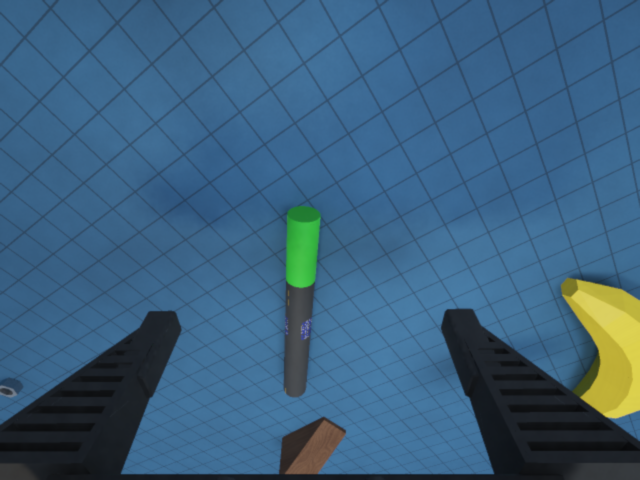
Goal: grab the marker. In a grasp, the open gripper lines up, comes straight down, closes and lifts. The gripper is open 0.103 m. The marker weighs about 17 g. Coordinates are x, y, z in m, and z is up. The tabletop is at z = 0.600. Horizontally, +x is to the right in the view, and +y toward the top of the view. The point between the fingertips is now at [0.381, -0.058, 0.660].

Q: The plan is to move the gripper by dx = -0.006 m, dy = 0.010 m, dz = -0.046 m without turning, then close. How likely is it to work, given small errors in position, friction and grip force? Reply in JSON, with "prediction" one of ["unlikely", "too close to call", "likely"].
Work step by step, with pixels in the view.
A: Open fingertips: [195, 235] and [407, 233]
Their height above the table: 0.014 m
Way in: clear.
The fingers overlap it by 0.002 m from their tips.
They meet a corner or a slope.
That's too steep for friction to hold.
Answer: {"prediction": "unlikely"}
